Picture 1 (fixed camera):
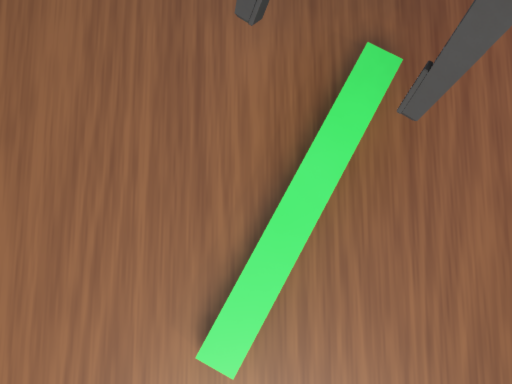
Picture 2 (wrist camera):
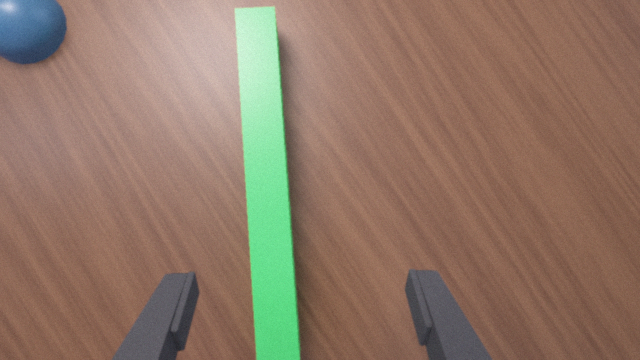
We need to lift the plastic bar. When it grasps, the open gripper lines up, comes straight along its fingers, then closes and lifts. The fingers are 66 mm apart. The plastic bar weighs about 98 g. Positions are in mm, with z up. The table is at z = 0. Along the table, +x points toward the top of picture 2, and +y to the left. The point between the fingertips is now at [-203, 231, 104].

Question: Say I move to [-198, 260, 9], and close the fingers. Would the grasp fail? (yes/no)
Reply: no
